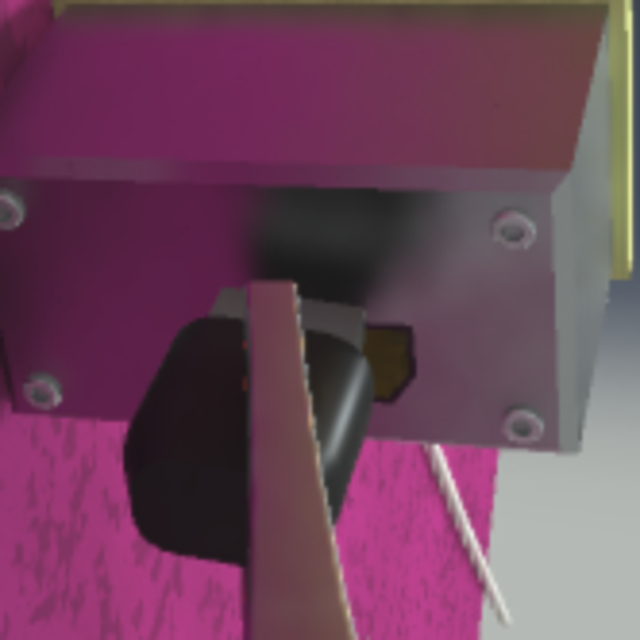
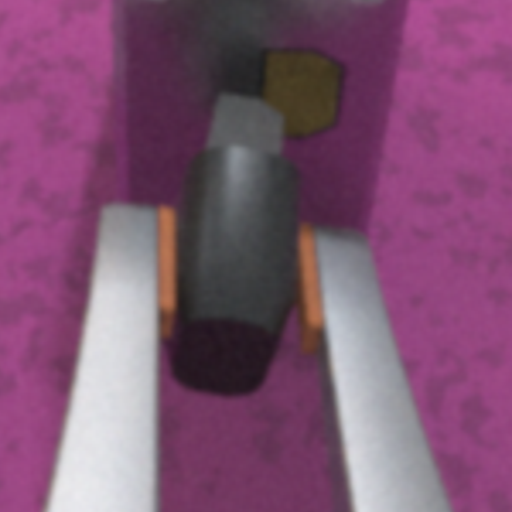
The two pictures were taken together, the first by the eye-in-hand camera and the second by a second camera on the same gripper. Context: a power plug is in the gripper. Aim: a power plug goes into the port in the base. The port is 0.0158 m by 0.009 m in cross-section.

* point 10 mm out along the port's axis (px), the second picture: (302,157)

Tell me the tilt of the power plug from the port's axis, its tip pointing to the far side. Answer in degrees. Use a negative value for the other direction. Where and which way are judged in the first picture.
4.3

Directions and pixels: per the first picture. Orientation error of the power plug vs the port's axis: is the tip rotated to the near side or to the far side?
far side
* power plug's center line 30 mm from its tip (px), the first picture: (222,497)
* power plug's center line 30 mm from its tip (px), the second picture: (225,338)
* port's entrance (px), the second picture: (300,95)
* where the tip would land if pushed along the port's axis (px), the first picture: (302,305)
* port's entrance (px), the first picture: (336,361)
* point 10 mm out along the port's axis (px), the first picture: (315,417)
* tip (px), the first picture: (292,329)

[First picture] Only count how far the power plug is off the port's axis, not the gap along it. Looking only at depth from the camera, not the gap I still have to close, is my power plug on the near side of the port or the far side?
It's on the near side.

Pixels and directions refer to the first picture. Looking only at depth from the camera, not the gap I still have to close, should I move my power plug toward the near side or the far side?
Toward the far side.

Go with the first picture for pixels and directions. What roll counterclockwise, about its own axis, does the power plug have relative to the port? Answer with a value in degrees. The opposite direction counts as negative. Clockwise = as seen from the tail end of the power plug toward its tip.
-7.6

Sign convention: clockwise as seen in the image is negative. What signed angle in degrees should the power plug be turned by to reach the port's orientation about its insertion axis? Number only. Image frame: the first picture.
7.6
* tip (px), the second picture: (242,137)
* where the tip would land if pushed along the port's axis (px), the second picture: (242,109)
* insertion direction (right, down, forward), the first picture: [0.28, -0.54, 0.80]

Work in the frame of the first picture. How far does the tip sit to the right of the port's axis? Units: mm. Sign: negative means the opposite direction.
-5.5
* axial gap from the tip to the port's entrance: 4.6 mm
